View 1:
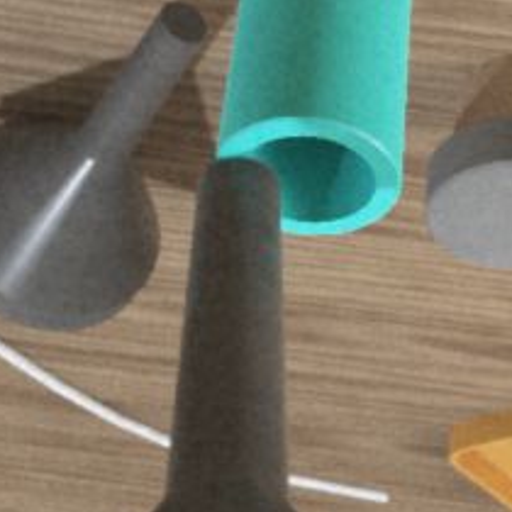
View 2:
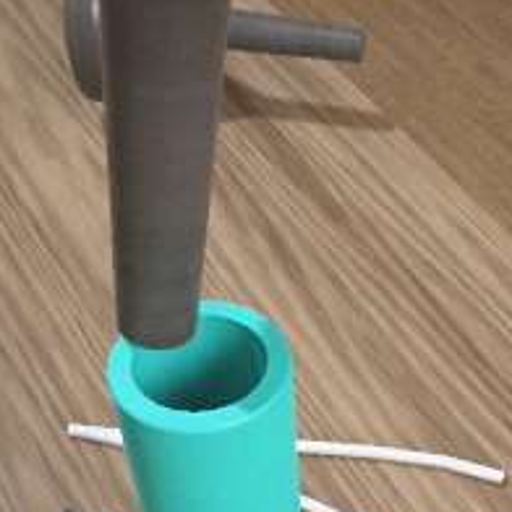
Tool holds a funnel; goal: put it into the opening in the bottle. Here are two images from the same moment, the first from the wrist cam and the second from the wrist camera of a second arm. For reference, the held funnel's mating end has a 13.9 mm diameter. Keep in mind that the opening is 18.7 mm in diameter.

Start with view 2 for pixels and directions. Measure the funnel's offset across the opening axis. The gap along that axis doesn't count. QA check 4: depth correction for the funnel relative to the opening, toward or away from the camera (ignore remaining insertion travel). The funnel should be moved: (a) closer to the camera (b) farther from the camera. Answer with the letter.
a
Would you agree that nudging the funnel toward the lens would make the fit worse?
No
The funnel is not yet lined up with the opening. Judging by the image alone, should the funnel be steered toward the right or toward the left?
Toward the right
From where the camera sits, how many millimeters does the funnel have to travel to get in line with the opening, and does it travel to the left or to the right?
5 mm, to the right
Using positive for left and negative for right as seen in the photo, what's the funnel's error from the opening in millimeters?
+5 mm
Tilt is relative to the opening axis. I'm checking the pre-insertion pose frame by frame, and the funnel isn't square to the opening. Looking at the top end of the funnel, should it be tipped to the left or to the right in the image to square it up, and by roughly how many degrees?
To the left, about 9°
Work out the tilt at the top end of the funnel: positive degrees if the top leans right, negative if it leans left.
+9°
